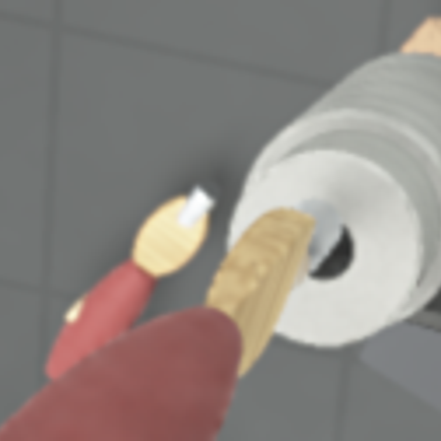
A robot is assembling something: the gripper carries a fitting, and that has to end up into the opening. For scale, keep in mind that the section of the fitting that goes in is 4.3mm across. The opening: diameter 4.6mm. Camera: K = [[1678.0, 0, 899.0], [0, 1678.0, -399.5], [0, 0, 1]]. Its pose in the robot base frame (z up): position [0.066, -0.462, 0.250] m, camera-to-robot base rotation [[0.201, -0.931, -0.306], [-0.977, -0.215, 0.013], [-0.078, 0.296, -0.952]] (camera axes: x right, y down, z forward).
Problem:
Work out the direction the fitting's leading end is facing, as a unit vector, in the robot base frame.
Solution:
[-0.33, 0.03, -0.94]
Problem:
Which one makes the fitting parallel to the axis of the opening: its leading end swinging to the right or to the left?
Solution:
right
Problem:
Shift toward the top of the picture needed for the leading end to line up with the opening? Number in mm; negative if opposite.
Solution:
-2.9
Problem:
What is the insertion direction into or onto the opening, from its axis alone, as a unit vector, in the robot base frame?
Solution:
[-0.30, 0.00, -0.95]
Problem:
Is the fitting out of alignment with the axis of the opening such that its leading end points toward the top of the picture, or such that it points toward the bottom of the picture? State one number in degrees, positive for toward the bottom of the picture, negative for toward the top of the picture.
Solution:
+1.4
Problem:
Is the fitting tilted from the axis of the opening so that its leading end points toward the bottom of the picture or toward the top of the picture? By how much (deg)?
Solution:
1.4° down
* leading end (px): (314, 225)
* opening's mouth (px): (324, 249)
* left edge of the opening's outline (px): (294, 249)
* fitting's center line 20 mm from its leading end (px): (213, 334)
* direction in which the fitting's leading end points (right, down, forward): [-0.02, 0.02, 1.00]
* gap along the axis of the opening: 2.7 mm
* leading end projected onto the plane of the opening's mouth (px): (326, 212)
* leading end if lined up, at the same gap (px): (311, 263)
